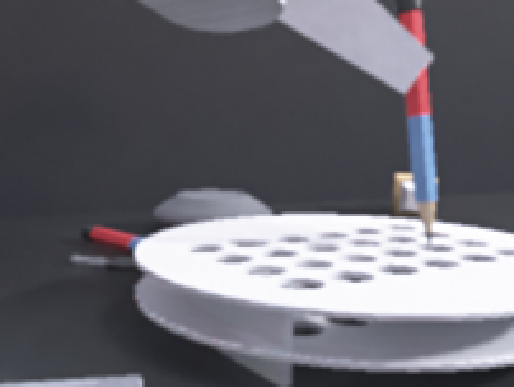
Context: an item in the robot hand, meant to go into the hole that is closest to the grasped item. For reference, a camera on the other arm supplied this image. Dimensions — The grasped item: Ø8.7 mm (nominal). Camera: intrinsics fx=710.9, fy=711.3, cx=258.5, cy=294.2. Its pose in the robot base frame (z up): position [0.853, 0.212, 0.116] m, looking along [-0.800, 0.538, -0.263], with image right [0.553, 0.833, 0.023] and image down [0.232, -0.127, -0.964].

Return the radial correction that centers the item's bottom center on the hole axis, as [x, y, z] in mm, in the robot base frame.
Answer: [6.0, -3.2, 0.0]
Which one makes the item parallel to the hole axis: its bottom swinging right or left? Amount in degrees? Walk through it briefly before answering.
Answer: Bottom at (429, 242)
50 mm back along its center line: (417, 110)
If it were straight, that would be at (441, 109)
The difference has a component of 23.3 px left
At about 2.77 px/mm, that's 23.3 / 2.77 = 8.4 mm
Its tail end leans asin(8.4 / 50) = 10° that way, so its bottom points right
Answer: 10 degrees left
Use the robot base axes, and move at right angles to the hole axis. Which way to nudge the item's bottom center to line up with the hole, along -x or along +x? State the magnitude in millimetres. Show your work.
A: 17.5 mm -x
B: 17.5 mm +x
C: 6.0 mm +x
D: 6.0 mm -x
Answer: Move right ≈ 2.3 mm, along [0.74, 0.67, 0.00]
Move farther from the camera ≈ -6.4 mm, along [-0.67, 0.74, 0.00]
x: 2.3 × 0.74 + -6.4 × -0.67 = 6.0 mm
Answer: C
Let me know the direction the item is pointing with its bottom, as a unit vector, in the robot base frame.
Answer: [0.12, 0.12, -0.99]
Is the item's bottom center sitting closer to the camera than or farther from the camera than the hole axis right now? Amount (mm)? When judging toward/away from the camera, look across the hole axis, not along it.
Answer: Hard to tell from this view: probably between 2.0 mm closer and 20.0 mm farther. I'd look again from closer, or from another side.
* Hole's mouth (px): (435, 247)
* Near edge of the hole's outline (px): (435, 251)
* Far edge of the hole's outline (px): (435, 243)
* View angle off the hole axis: 79 degrees
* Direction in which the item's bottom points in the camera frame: [0.14, 0.96, 0.23]
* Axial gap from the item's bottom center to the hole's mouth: 0.5 mm
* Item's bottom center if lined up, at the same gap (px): (435, 246)
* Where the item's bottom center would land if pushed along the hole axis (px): (429, 244)
